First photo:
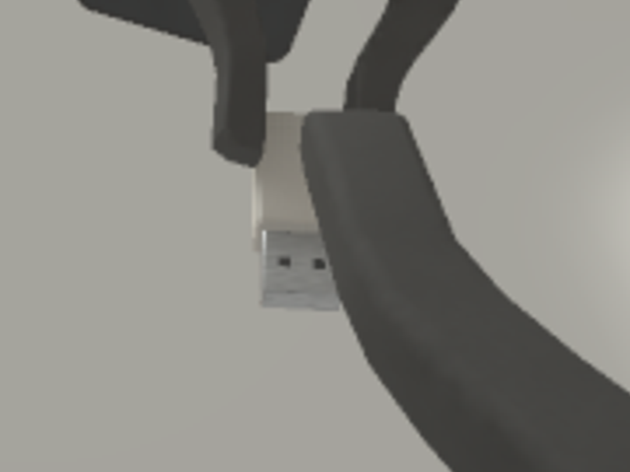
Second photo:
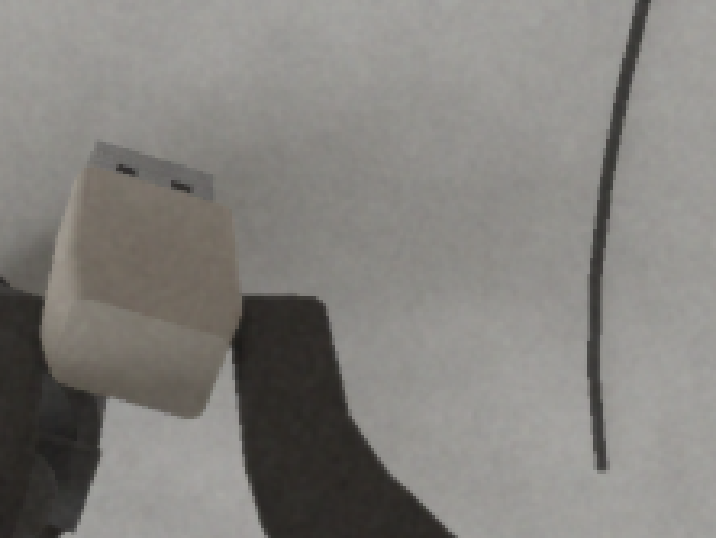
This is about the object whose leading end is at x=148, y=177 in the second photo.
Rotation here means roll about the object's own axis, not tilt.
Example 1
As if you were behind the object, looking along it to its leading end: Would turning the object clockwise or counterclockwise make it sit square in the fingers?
counterclockwise
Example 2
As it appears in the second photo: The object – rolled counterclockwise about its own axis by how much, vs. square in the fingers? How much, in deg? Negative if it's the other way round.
-17
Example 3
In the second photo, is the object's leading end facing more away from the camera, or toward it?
away
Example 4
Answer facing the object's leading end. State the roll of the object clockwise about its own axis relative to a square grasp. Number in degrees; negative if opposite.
-17
